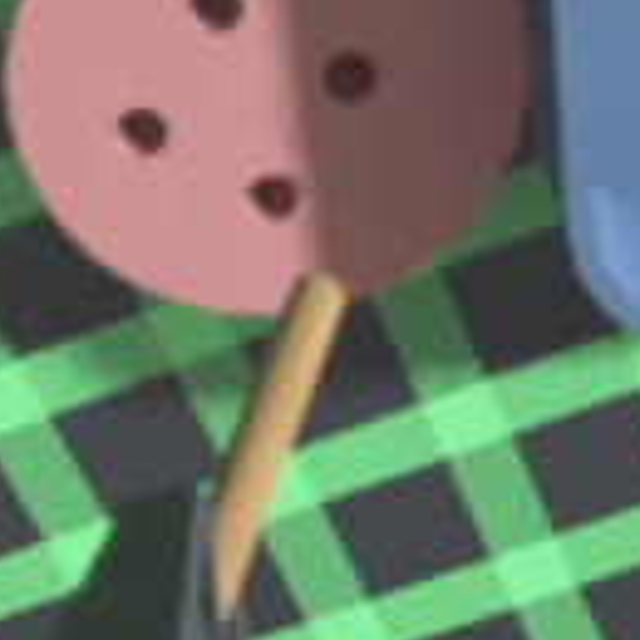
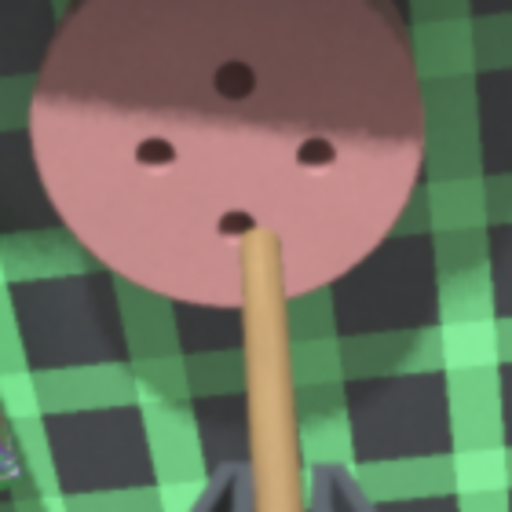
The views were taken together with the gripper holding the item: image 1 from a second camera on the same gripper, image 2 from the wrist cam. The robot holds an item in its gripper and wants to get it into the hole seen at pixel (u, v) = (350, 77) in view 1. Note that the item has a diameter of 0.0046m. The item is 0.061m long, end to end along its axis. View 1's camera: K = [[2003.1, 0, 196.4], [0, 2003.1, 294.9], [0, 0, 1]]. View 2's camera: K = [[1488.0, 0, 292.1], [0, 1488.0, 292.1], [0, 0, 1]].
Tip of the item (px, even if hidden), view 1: (318, 290)
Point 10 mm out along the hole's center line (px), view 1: (357, 120)
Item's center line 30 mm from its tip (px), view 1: (222, 538)
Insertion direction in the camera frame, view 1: [0.00, -0.49, 0.87]
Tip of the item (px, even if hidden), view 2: (259, 239)
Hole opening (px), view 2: (234, 80)
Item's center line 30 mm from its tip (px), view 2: (275, 459)
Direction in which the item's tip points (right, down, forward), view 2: [-0.07, -0.73, 0.68]
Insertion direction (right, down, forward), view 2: [0.00, -0.49, 0.87]
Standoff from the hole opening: 33 mm
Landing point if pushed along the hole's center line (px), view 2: (264, 123)
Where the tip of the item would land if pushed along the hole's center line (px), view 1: (301, 127)
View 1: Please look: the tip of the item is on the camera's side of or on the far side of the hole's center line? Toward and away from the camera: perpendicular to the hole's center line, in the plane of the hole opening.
Far side
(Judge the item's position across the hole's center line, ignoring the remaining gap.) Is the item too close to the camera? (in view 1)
No.
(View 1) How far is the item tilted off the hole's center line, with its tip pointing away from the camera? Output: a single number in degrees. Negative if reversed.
-6.3
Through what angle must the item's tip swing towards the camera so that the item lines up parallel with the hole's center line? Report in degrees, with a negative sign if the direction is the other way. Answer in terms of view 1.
-6.3
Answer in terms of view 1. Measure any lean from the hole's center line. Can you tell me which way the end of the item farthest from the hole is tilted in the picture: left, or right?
Left
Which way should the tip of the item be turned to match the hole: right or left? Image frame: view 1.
Left
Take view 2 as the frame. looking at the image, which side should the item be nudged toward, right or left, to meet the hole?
left
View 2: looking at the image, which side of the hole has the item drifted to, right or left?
right
